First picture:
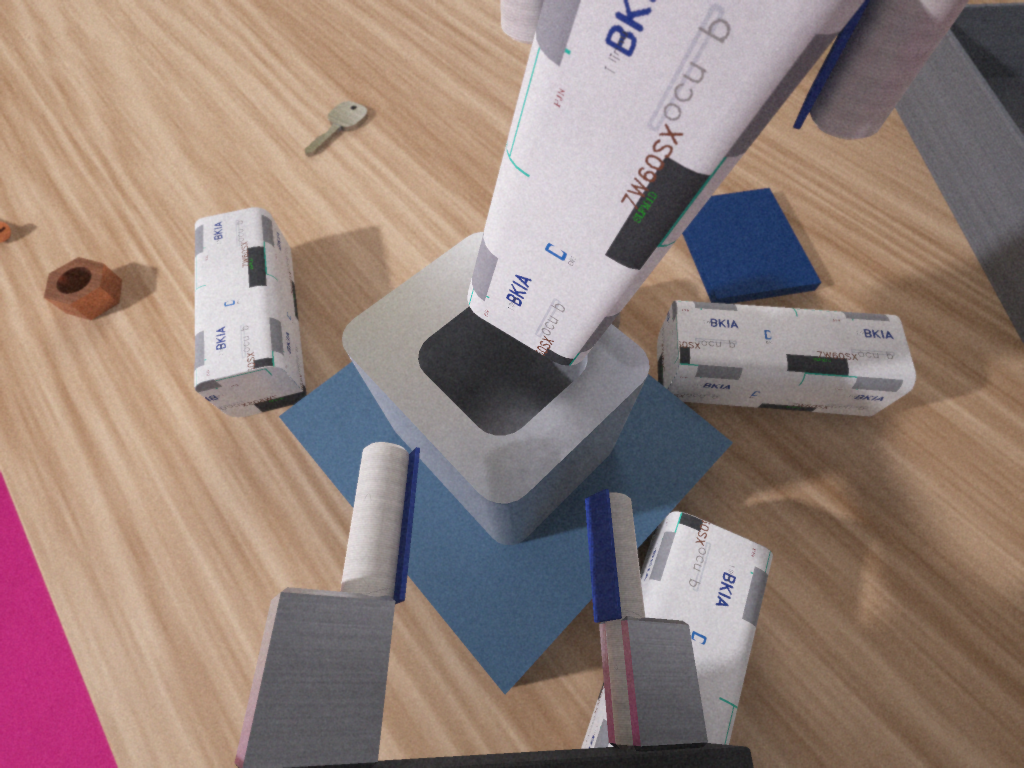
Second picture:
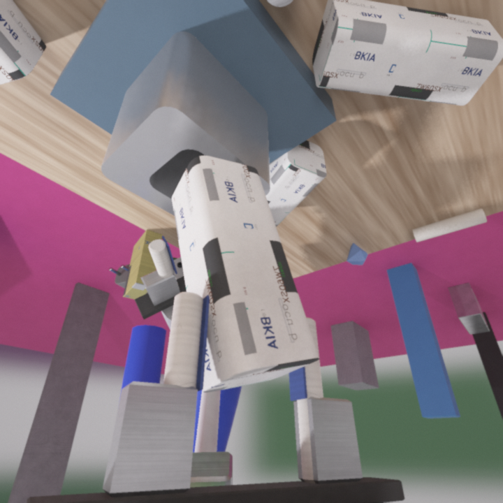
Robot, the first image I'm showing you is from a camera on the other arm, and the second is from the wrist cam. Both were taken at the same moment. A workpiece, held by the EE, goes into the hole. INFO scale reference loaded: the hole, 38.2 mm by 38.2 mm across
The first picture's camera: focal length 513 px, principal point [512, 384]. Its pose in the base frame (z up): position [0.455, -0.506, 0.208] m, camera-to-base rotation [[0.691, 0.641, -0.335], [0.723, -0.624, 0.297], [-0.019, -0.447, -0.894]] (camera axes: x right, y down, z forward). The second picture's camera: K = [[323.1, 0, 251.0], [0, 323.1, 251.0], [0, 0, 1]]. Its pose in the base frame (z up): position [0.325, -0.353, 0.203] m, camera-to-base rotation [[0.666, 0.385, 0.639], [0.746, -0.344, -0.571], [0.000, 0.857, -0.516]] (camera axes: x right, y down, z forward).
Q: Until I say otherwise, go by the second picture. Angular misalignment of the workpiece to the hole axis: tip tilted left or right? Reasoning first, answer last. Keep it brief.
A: Tip at [214, 186]
50 mm back along its center line: [237, 280]
If it were straight, that would be at [207, 280]
The difference has a component of 30.1 px right
At about 2.47 px/mm, that's 30.1 / 2.47 = 12.2 mm
Its tail end leans asin(12.2 / 50) = 14° that way, so its tip points left
Answer: Left
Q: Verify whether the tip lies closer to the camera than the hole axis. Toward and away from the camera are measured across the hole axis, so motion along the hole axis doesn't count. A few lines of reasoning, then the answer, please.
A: The second picture: tip at [214, 186], hole at [194, 184]
The first picture: tip at [546, 293], hole at [502, 356]
Let g be the gap along the axis, d the offset away from the second picture's camera, and s the offset to the right in the second picture
s ≈ 10.0 mm
In the second picture it looks -0.4 mm out along the axis: 0.74 g + 0.67 d - 0.03 s = -0.4
In the first picture it looks 15.9 mm out along the axis: 0.5 g - 0.85 d - 0.2 s = 15.9
Solving: g = 12.4 mm, d = -13.8 mm
Answer: Yes
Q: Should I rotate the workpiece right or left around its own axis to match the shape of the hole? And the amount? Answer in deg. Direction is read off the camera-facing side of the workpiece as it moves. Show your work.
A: Across its tip, its midline runs from [180, 180] to [245, 192]
Matched to the hole, that would run from [186, 172] to [238, 198]
So it's rolled about 18° left
Answer: 18 deg right
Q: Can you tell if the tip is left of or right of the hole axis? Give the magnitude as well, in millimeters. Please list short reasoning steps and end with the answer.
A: Tip at [214, 186], hole at [194, 184]
Gap along the axis ≈ 12.4 mm
Pushed straight in, it lands at [216, 167]
Its miss has a component of 19.7 px right
Scale that way ≈ 1.97 px/mm
Offset = 19.7 / 1.97 = 10.0 mm
Answer: 10.0 mm right
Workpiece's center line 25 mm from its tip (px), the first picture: [577, 231]
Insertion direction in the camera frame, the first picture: [0.02, 0.45, 0.89]
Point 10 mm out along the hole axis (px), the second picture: [193, 198]
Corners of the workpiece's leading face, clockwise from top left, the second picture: [194, 152], [262, 168], [229, 212], [168, 203]
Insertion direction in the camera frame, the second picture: [0.00, -0.86, 0.52]
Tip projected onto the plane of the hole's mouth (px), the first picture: [544, 319]
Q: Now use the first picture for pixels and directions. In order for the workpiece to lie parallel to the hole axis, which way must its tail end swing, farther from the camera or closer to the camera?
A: Farther
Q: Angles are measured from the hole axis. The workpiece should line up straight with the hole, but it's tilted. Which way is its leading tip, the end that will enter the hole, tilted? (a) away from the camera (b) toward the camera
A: a
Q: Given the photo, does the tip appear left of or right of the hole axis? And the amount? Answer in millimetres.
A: 11.9 mm right
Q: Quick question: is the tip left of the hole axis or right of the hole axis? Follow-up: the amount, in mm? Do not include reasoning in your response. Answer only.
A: 11.9 mm right
